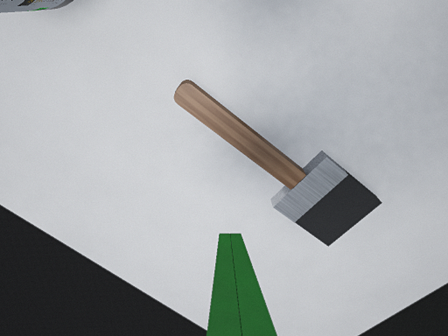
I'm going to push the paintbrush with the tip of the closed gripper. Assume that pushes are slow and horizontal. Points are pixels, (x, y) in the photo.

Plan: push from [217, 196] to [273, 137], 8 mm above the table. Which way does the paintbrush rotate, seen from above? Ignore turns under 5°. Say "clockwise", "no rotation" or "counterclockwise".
clockwise
